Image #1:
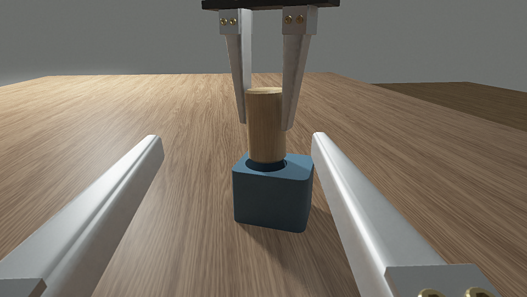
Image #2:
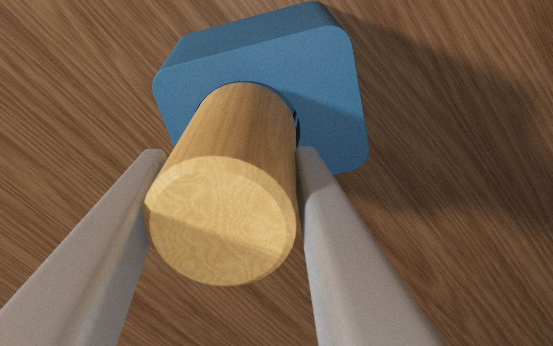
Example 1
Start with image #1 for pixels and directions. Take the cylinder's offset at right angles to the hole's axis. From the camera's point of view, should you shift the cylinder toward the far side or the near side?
The near side
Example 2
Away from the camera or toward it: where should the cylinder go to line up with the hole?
Toward it
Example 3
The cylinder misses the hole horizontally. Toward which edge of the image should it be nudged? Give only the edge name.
left
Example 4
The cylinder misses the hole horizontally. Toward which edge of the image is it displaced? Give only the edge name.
right
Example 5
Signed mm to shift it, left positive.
1.2 mm
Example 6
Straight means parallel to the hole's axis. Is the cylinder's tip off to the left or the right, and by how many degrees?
The right, 3°
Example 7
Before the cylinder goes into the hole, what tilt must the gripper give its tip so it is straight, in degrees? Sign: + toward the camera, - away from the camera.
-4°
